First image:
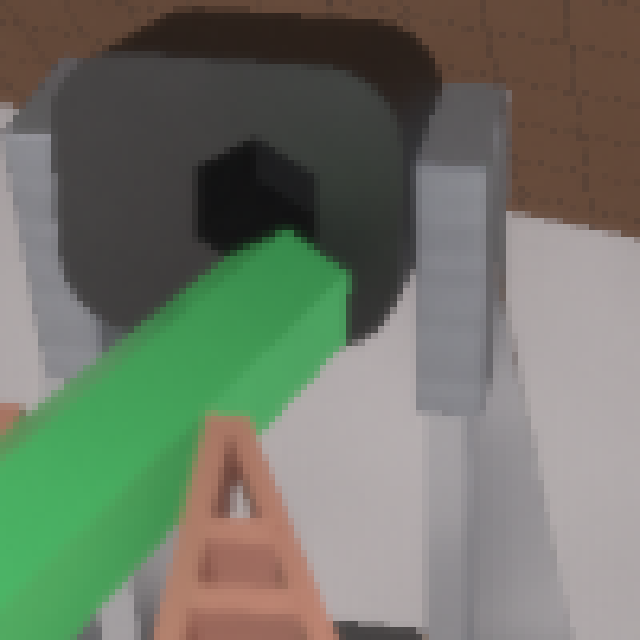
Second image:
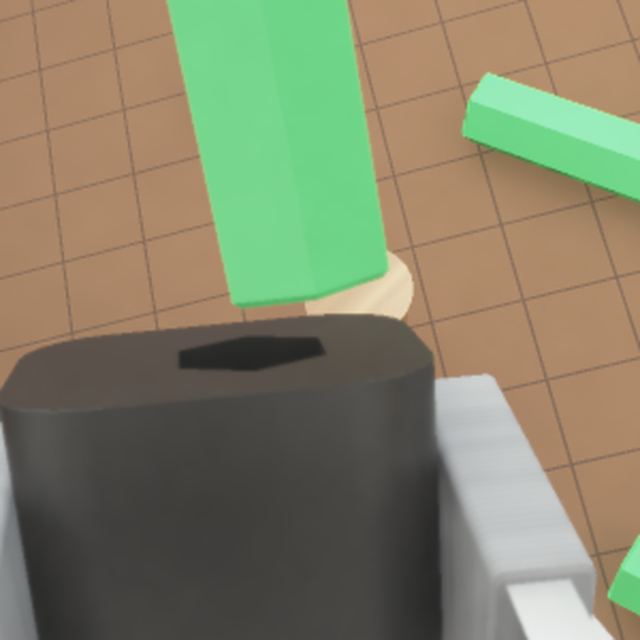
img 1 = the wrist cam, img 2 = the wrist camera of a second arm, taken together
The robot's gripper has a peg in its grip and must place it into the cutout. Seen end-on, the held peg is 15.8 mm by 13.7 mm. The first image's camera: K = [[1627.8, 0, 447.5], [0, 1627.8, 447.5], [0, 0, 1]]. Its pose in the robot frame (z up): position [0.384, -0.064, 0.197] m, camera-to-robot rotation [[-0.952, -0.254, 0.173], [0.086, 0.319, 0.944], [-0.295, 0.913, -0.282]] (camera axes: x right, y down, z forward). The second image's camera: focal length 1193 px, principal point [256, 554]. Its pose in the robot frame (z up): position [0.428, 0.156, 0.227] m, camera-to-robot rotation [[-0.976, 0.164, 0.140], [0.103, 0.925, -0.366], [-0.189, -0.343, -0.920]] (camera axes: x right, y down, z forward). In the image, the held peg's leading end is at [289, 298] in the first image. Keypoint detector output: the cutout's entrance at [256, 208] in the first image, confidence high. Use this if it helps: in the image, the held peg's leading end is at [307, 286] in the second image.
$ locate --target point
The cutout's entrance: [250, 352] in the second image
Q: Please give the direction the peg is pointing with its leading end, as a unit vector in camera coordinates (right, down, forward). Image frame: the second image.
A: [0.20, 0.91, 0.37]
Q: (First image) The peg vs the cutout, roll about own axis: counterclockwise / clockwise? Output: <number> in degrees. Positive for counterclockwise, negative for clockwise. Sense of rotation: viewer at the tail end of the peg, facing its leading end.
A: 0
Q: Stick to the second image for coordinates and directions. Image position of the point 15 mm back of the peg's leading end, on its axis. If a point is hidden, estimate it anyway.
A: [274, 109]
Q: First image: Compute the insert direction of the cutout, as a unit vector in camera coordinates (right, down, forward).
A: [0.15, -0.41, 0.90]
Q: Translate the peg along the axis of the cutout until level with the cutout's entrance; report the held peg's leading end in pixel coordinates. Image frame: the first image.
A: [303, 277]
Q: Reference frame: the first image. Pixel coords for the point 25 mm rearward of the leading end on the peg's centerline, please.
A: [196, 382]
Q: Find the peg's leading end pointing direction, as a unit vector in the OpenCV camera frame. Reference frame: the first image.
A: [0.26, -0.40, 0.88]
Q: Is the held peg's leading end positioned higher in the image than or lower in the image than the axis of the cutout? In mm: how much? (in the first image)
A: 7.8 mm lower
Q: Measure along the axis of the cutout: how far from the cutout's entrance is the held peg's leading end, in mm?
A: 7.0 mm
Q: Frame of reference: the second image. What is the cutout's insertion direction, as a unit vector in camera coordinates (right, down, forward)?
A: [0.09, 0.92, 0.37]
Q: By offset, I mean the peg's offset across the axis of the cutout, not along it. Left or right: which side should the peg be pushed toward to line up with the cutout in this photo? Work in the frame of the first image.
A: left
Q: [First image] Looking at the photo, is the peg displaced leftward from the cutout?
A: No
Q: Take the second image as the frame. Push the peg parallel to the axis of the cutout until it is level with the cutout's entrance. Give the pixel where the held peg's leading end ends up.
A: [313, 364]
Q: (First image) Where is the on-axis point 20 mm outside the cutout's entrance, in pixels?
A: [205, 264]
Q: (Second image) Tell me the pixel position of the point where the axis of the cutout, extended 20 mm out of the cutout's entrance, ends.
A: [230, 133]
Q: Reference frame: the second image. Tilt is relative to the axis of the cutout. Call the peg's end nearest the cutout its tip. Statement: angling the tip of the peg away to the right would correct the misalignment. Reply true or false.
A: false
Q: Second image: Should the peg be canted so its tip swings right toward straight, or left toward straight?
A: Left
